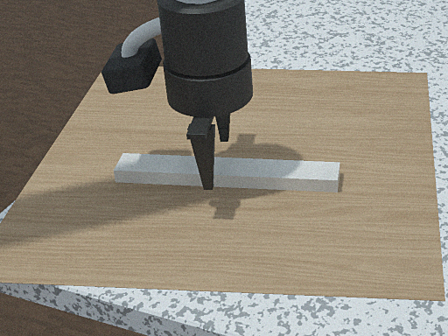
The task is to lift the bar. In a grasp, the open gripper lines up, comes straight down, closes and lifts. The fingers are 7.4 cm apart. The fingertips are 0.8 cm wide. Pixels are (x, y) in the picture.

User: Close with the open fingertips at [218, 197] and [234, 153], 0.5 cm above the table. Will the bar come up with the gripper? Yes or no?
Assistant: Yes
